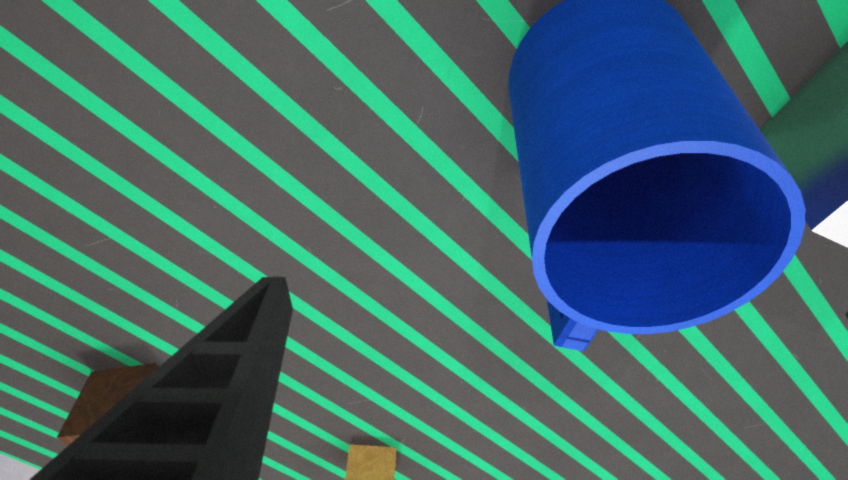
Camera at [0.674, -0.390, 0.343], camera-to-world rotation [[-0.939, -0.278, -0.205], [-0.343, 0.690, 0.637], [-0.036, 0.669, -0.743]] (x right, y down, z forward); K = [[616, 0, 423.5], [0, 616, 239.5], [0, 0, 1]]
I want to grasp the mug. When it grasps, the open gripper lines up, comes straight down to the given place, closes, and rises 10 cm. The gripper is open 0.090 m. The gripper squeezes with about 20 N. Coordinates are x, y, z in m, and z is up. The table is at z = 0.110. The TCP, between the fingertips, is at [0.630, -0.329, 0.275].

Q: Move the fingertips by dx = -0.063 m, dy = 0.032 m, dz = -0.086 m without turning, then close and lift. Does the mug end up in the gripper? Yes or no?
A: Yes

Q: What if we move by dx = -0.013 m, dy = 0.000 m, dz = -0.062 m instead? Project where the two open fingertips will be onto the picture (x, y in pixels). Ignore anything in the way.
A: [392, 120] and [772, 119]

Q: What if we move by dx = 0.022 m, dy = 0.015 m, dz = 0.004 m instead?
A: [135, 332] and [684, 339]

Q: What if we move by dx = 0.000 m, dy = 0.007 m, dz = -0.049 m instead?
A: [325, 155] and [723, 156]

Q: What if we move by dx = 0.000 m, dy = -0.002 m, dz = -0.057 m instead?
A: [340, 103] and [739, 102]

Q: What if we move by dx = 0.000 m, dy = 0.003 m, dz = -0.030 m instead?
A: [315, 194] and [768, 196]
